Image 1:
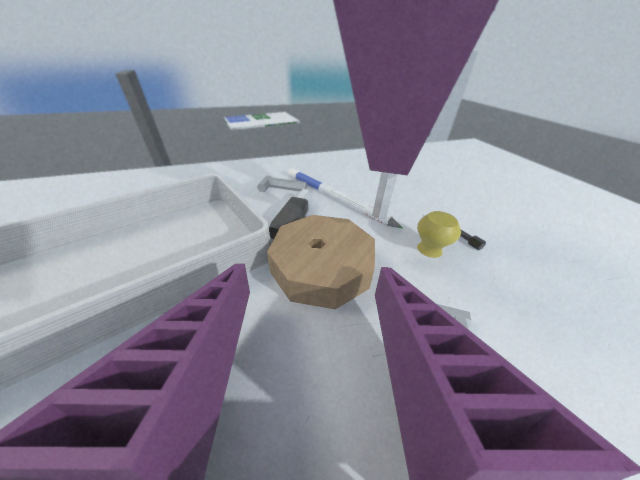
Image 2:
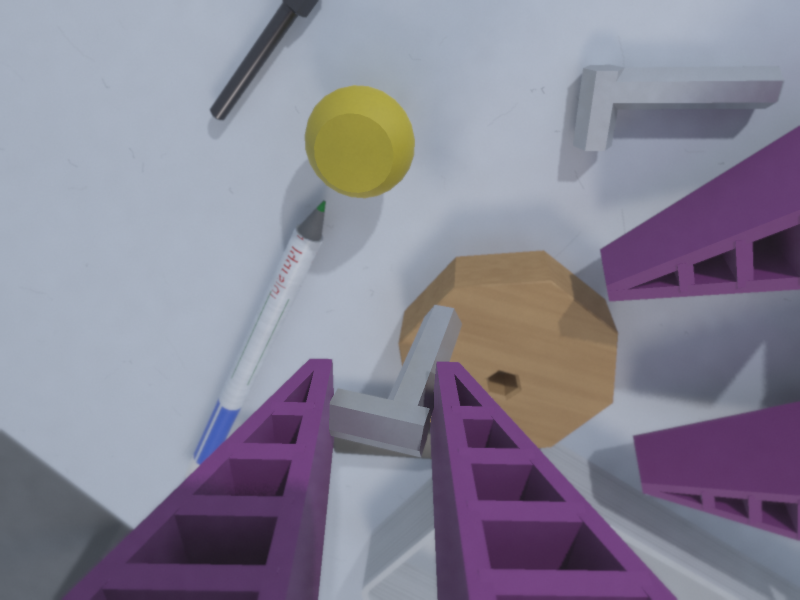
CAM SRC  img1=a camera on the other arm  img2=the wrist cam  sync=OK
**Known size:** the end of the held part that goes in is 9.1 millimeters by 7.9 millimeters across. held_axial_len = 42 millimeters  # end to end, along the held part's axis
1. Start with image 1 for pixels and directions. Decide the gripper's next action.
Swing the held part's rear end 2° left and 9° to the near side, pivoting on its tip. Turn it 13° clockwise, as seen from its rear end. Move the held part 0.0331 m left and 0.0121 m to the near side. Then push it straight in.
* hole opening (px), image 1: x=317, y=242
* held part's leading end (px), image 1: x=379, y=216
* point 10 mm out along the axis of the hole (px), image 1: x=317, y=228
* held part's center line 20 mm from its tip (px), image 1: x=387, y=181
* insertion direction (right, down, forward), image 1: [-0.02, 0.77, 0.64]
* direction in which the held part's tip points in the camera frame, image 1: [-0.08, 0.85, 0.51]
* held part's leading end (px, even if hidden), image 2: x=443, y=319
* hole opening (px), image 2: x=502, y=385
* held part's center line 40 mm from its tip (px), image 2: x=397, y=437
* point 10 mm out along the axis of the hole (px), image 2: x=503, y=409
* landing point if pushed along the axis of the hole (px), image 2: x=445, y=288
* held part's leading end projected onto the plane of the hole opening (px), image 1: x=375, y=236
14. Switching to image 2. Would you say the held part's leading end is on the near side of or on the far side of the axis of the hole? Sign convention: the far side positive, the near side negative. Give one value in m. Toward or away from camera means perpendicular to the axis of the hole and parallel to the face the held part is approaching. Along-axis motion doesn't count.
-0.0320
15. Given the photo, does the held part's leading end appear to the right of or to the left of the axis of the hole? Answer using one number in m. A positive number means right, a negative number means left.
-0.0148
